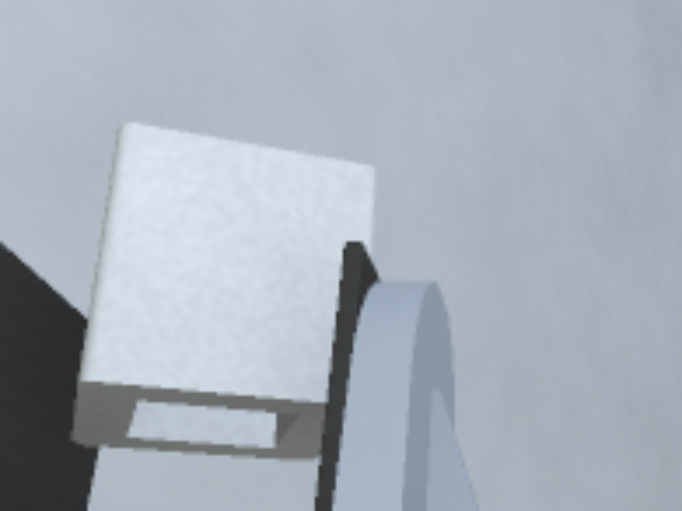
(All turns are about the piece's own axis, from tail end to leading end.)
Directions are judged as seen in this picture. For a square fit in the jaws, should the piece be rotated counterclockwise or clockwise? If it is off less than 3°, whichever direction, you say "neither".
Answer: counterclockwise
